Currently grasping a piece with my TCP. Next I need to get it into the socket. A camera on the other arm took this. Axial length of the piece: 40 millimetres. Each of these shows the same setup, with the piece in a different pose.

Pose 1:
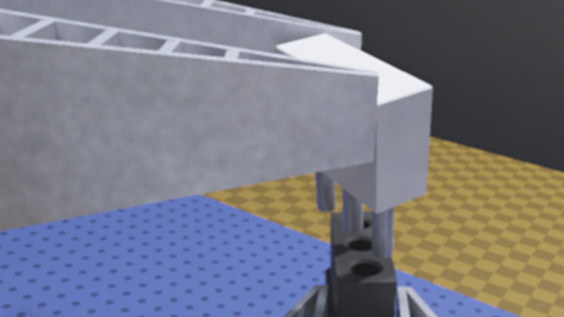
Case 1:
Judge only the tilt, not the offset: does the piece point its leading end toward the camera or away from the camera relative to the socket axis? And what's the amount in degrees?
away, 9 degrees

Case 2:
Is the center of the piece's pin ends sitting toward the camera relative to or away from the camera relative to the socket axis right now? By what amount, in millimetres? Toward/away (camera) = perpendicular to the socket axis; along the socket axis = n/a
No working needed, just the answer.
toward, 1 mm

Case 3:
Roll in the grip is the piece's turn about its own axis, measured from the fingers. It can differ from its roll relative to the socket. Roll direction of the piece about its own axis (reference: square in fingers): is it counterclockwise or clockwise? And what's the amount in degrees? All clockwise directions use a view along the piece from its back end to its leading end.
counterclockwise, 30 degrees

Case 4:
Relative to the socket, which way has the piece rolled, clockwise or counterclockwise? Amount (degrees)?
counterclockwise, 31 degrees

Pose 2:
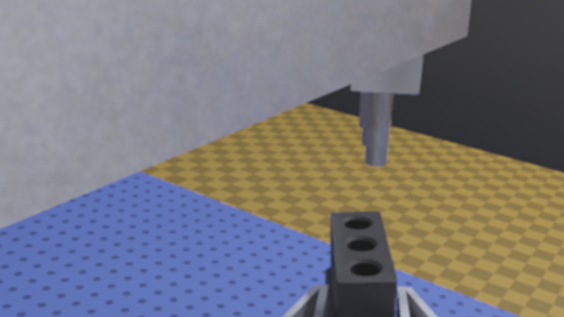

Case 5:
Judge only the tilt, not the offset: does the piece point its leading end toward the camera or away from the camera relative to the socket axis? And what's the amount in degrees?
away, 1 degree

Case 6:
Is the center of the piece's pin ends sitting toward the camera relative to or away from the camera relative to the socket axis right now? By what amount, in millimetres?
away, 2 mm

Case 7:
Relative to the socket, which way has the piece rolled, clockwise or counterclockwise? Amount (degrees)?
clockwise, 1 degree

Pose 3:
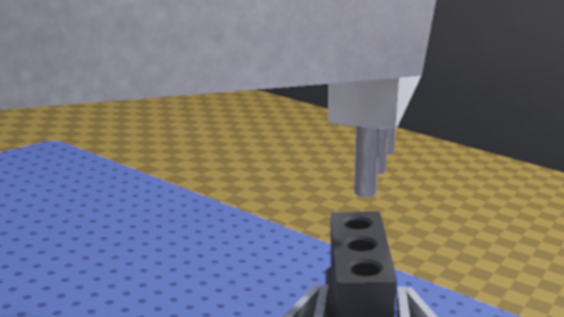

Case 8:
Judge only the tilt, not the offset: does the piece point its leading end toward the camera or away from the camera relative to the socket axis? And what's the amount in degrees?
away, 2 degrees

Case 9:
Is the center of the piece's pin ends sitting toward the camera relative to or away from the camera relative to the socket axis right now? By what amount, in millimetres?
toward, 2 mm

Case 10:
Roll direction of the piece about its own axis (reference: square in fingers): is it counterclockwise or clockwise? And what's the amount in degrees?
clockwise, 21 degrees

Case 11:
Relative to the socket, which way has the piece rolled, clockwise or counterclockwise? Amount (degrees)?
clockwise, 16 degrees

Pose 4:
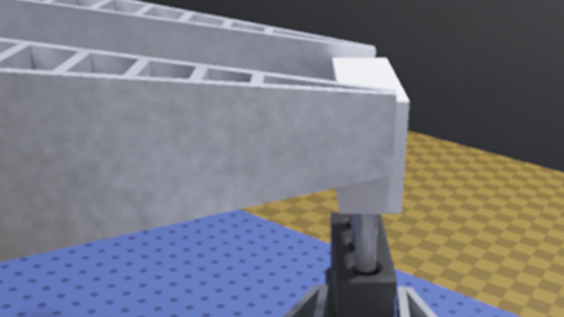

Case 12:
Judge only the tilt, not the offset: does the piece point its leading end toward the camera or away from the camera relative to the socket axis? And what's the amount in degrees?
0 degrees

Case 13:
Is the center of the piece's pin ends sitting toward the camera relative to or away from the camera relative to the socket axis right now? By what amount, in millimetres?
0 mm

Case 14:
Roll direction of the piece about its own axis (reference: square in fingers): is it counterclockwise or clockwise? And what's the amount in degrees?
0 degrees

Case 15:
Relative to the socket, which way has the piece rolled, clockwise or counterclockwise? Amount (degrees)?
0 degrees

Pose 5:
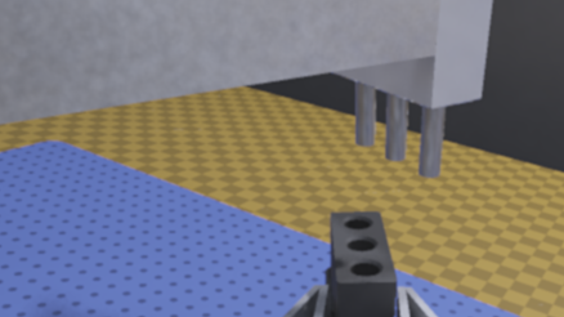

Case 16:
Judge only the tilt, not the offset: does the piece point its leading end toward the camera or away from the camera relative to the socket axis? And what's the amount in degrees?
0 degrees

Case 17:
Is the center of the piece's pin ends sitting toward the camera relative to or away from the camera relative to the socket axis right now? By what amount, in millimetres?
away, 1 mm

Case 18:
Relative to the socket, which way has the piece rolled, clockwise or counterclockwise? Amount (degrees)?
counterclockwise, 30 degrees

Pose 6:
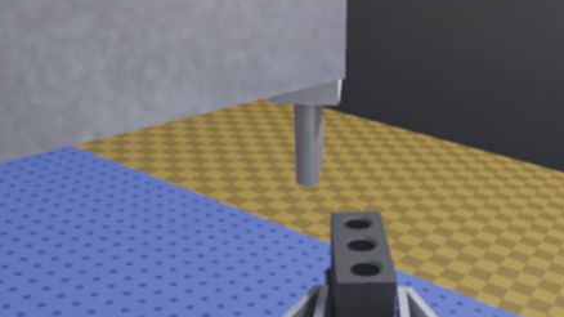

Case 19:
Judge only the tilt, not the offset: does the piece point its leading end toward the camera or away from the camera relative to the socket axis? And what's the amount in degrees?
toward, 8 degrees

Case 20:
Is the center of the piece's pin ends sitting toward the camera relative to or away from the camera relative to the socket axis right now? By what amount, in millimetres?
toward, 4 mm

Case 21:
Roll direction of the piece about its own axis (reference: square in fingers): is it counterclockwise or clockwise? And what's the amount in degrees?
clockwise, 10 degrees

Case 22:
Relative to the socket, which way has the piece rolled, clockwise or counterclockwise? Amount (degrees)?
clockwise, 4 degrees

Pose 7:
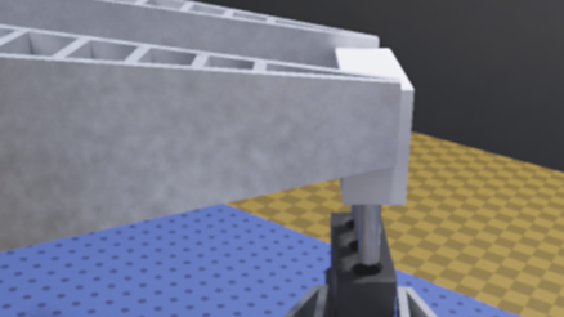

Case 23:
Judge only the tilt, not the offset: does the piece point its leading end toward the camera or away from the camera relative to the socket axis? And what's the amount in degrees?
0 degrees

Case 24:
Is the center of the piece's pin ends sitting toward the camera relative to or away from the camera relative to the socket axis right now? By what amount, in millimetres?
toward, 1 mm

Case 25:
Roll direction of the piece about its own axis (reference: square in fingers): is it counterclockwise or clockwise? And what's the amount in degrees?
0 degrees

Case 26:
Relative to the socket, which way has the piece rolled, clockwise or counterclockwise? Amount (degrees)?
0 degrees

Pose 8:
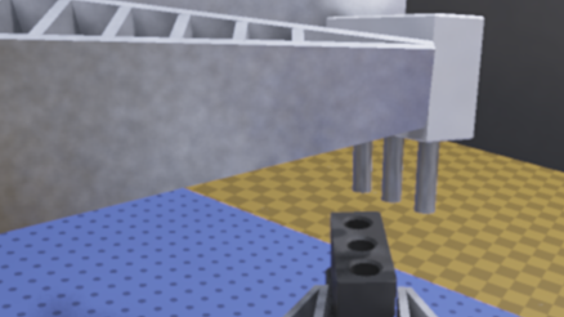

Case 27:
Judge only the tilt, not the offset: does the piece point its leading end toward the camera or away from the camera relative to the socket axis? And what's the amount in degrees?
toward, 10 degrees

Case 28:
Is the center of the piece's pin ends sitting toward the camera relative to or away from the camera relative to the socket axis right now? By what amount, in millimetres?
away, 1 mm

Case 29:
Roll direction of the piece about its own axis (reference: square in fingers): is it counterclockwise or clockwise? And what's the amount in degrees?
counterclockwise, 31 degrees

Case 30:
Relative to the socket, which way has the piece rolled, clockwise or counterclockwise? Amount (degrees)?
counterclockwise, 31 degrees
